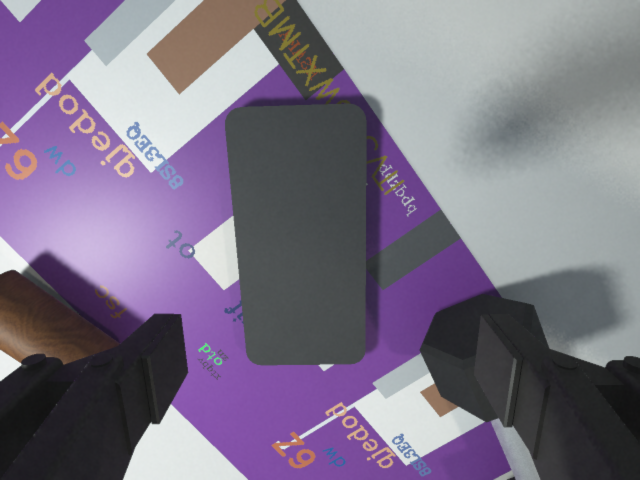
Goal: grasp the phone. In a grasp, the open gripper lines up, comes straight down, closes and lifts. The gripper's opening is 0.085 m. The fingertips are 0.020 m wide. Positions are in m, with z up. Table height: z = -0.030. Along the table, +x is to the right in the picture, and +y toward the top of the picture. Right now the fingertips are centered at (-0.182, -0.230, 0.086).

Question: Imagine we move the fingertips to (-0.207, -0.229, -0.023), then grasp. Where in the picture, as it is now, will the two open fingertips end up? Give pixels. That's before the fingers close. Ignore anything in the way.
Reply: (208, 234) and (361, 234)

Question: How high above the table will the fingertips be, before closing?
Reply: 0.007 m

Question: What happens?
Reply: A finger hits the phone on the way in.

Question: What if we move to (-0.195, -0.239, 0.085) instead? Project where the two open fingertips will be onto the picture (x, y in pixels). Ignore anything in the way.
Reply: (146, 367) and (428, 368)

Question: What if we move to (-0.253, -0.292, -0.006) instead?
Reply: (127, 351) and (277, 351)

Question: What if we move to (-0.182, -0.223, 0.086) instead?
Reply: (183, 322) and (479, 323)

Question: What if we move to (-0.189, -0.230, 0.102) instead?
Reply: (137, 374) and (469, 376)
